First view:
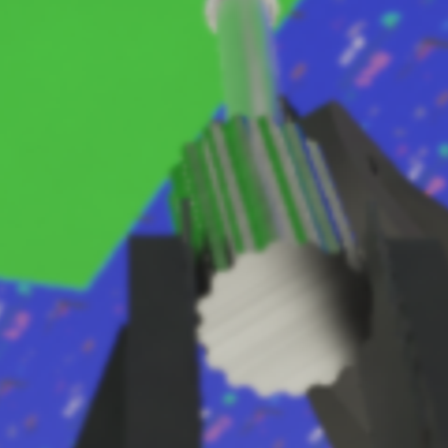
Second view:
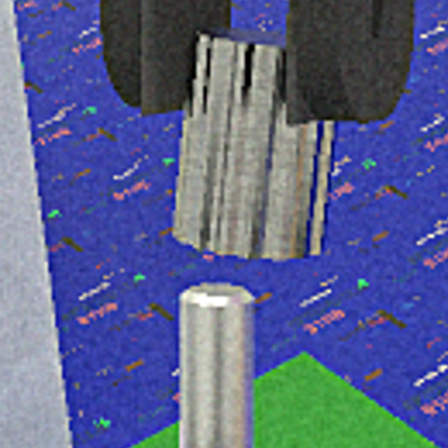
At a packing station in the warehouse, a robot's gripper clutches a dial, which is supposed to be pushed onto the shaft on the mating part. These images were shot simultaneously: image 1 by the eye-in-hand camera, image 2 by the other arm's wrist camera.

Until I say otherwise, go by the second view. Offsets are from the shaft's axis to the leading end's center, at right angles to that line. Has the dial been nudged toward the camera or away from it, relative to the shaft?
Away from it

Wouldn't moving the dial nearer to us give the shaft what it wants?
Yes

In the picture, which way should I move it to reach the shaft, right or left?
left

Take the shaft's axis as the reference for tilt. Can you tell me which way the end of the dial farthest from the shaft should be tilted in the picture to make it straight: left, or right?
Left

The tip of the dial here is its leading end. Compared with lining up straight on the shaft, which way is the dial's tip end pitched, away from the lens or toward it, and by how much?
Away from the lens, 2.5°

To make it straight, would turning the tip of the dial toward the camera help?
Yes
